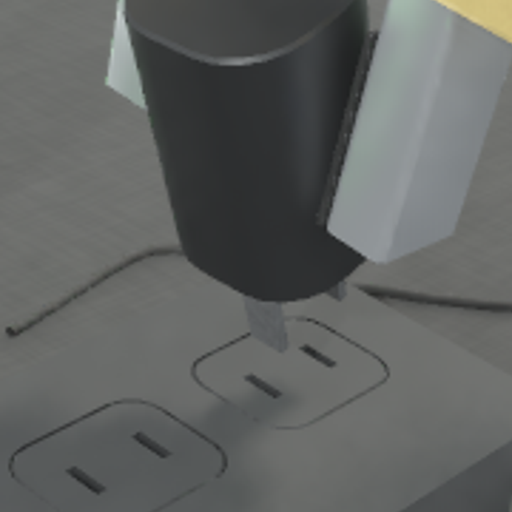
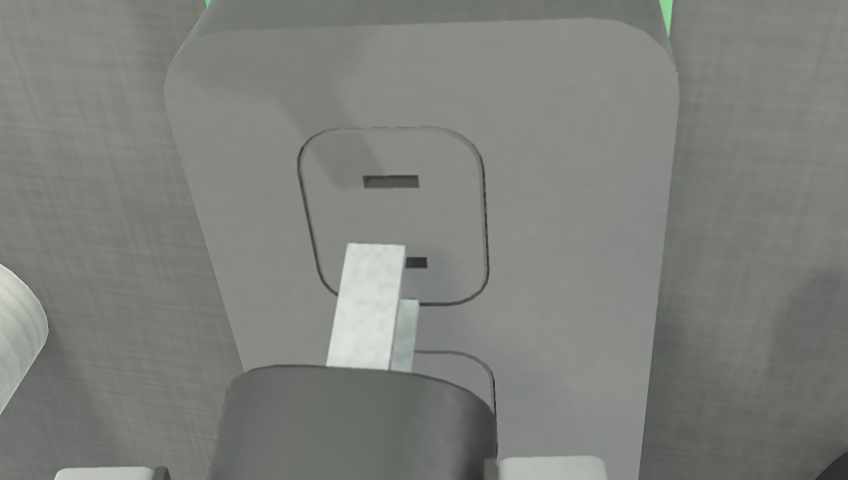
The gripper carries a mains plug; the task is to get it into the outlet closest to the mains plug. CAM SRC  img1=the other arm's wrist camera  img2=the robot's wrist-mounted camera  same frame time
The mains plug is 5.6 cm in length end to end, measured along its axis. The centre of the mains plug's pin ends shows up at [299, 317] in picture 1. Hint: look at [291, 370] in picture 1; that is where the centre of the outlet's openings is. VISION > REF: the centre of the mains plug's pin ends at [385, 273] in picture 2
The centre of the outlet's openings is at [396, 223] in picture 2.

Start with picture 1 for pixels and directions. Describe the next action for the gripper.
Swing the mains plug's tail end 14 degrees to the right and 14 degrees away from the viewer, pivoting on its leading end. Then guide it straight in.
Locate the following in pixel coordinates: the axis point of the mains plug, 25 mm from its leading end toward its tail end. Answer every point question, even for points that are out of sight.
[276, 185]
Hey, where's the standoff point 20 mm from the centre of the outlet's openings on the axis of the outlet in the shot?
[309, 254]
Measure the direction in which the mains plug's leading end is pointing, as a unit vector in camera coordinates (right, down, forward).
[0.18, 0.55, 0.82]
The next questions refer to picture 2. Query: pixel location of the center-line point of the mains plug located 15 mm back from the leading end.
[367, 395]
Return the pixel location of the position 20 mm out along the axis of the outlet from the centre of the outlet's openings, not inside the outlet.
[374, 339]
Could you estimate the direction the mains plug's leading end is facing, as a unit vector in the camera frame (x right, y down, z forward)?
[0.11, -0.85, 0.51]
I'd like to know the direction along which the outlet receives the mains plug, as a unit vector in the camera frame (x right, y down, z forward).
[0.10, -0.63, 0.77]
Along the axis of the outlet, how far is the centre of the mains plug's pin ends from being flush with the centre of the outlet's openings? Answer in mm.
9.4 mm
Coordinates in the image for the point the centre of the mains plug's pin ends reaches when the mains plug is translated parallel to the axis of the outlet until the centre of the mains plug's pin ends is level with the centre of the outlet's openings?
[395, 223]
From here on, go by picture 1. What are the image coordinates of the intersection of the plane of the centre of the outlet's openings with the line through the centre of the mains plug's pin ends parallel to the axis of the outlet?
[290, 370]
